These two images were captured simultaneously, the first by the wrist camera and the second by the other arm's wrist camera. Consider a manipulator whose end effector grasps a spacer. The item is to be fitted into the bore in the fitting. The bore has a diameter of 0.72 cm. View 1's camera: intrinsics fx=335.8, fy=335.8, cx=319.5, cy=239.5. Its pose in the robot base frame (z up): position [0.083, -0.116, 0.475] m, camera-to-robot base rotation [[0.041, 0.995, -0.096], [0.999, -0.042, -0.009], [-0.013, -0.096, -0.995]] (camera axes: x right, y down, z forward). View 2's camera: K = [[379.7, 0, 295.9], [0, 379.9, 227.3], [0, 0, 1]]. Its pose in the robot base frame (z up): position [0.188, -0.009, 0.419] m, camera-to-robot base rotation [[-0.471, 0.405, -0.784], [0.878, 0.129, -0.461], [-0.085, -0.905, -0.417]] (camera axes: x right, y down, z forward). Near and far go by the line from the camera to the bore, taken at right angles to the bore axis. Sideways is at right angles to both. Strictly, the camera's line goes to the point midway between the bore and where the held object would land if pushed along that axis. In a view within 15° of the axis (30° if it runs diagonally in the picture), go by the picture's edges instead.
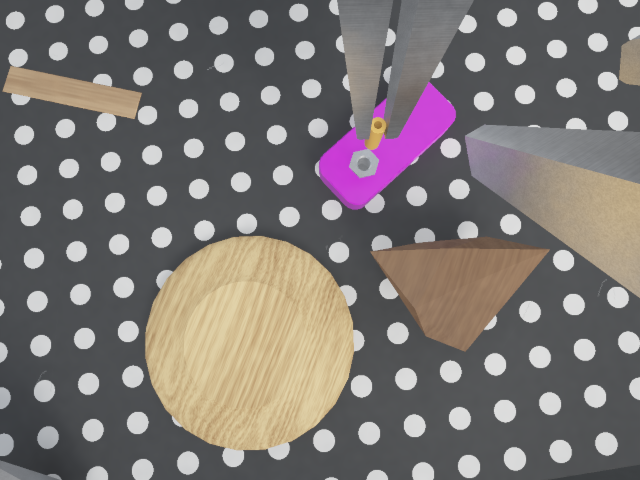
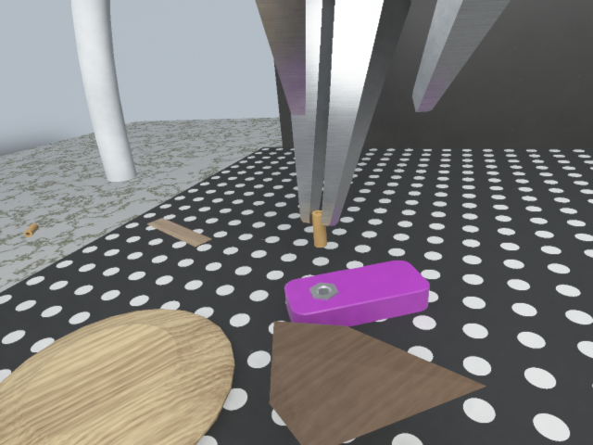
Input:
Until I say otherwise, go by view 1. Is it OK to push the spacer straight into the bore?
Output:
Yes. It's lined up and straight, so slide it straight in.
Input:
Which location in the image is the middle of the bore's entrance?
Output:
[364, 163]
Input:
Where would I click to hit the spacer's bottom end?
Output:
[371, 142]
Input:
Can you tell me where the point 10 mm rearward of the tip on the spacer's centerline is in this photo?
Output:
[374, 133]
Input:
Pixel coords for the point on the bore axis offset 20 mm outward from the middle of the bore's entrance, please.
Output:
[368, 150]
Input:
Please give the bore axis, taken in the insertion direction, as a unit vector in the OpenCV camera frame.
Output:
[0.01, 0.10, 1.00]
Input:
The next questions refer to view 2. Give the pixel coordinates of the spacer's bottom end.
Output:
[320, 244]
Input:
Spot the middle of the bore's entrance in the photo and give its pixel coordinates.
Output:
[323, 290]
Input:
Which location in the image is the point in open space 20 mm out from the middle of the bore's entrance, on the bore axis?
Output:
[321, 260]
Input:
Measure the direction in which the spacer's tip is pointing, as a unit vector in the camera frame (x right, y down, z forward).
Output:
[0.09, 0.90, 0.42]
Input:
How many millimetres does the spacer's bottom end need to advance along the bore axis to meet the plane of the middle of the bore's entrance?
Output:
30 mm
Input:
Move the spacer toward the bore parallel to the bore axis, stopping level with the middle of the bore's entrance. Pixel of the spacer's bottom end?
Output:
[323, 290]
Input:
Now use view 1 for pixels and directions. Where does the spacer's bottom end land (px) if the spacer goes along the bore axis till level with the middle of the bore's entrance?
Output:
[364, 163]
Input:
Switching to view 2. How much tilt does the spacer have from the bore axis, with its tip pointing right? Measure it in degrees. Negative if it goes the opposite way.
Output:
0
